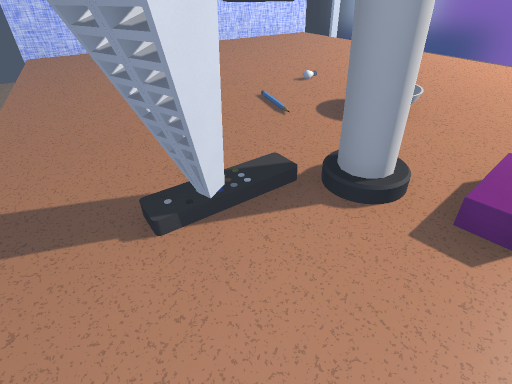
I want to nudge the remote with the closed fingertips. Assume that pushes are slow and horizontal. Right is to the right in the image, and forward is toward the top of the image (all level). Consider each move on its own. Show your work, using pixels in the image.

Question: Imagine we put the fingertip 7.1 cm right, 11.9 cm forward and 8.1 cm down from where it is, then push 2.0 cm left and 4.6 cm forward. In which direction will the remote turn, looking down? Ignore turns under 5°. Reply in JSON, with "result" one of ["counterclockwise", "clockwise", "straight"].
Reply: Center of mass: (225, 188)
Path: (303, 189) to (280, 167)
Looking along the push, its line passes 7.2 cm right of the center of mass.
Pushing on the right turns it counterclockwise.
Answer: {"result": "counterclockwise"}

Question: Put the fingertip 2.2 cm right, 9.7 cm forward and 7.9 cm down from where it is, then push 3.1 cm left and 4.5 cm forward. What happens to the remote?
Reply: Center of mass: (225, 188)
Path: (255, 201) to (226, 178)
Looking along the push, its line passes 1.2 cm right of the center of mass.
Pushing on the right turns it counterclockwise.
Answer: It slides, and turns counterclockwise by about 25° (seen from above).

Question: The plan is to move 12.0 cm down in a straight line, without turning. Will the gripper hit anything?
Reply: Path of the gripper's tip: (211, 188) to (227, 318)
Height above the table: 8.8 cm to -3.2 cm
After 8.7 cm, a finger hits the table at (218, 297).
Answer: Yes.
